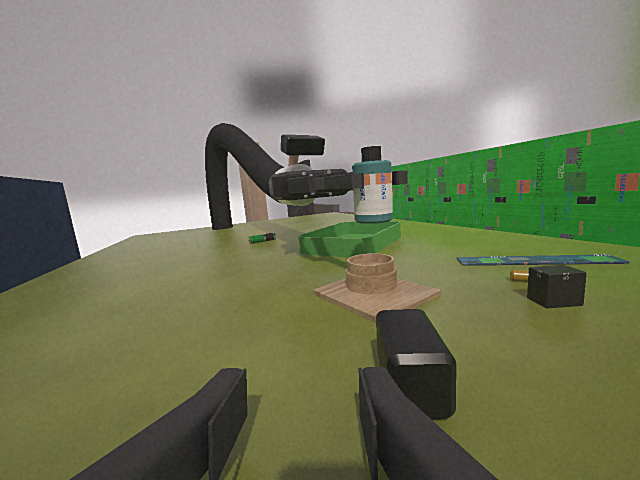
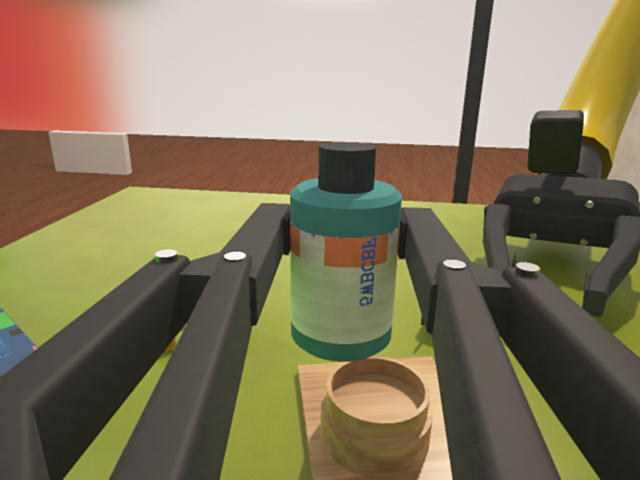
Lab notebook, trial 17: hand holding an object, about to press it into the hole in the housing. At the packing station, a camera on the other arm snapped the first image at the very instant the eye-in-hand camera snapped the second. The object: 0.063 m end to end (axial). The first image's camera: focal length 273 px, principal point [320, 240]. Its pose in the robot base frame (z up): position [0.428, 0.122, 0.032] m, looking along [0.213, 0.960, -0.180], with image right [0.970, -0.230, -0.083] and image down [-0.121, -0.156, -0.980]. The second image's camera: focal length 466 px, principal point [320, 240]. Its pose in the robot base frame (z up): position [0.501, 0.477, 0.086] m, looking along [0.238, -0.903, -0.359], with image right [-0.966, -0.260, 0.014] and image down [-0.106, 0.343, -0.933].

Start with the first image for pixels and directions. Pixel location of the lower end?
[373, 221]
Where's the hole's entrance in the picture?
[370, 259]
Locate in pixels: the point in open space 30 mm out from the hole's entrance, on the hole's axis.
[368, 223]
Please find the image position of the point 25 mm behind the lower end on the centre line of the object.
[372, 192]
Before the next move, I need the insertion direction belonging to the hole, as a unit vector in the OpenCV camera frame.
[0.08, 0.98, 0.18]
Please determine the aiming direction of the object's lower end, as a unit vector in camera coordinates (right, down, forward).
[0.07, 0.98, 0.20]
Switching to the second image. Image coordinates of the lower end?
[340, 336]
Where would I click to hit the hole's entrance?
[377, 386]
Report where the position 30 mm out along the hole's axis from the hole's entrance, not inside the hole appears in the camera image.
[382, 317]
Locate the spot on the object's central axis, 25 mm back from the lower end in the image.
[343, 267]
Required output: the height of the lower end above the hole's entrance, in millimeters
30
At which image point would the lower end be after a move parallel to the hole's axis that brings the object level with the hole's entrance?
[338, 408]
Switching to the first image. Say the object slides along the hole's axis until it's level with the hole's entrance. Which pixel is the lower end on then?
[375, 253]
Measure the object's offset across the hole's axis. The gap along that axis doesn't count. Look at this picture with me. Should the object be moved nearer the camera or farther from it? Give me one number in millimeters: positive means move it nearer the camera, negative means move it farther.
+19 mm
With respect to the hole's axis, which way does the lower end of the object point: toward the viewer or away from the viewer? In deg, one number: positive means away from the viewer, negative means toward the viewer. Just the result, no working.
1
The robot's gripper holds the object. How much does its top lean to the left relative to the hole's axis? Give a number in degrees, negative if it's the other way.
-1
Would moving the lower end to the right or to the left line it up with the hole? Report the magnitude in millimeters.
4 mm left
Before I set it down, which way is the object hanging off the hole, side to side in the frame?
Right
